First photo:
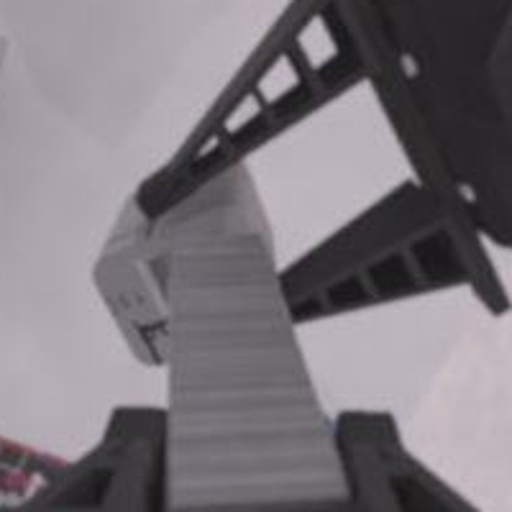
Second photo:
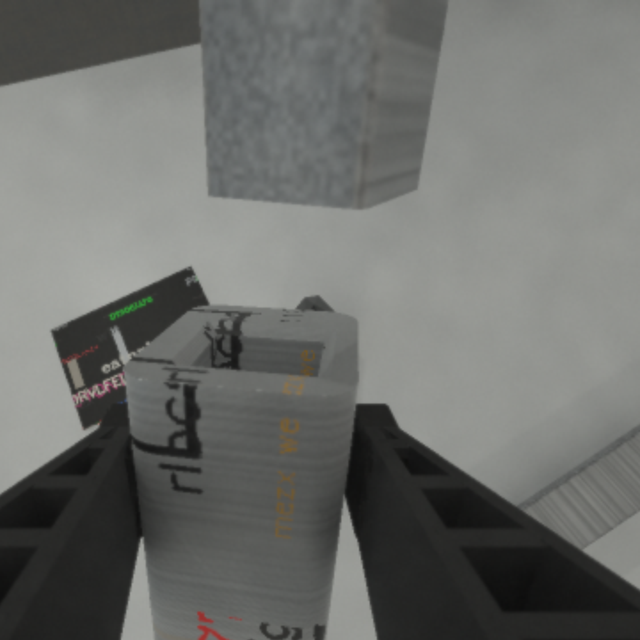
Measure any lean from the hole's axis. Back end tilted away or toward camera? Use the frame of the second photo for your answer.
toward
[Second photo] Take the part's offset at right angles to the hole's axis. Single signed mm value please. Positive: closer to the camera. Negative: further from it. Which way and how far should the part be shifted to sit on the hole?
-11
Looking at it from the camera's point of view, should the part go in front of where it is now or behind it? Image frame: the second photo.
behind
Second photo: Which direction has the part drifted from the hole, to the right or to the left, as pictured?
It has drifted to the right.
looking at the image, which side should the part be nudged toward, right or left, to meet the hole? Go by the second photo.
left
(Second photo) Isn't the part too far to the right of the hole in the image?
Yes
